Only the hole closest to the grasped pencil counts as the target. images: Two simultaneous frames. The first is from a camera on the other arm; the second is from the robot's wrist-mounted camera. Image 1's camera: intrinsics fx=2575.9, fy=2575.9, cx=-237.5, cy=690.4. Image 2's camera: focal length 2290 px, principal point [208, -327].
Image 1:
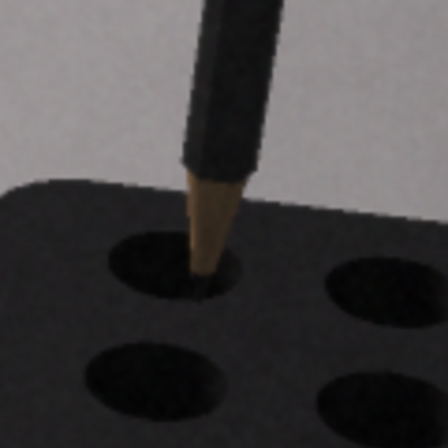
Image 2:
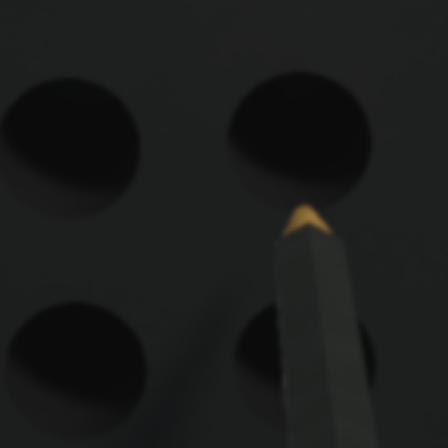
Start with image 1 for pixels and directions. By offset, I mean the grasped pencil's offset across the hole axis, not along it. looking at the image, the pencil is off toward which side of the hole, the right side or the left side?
the right side
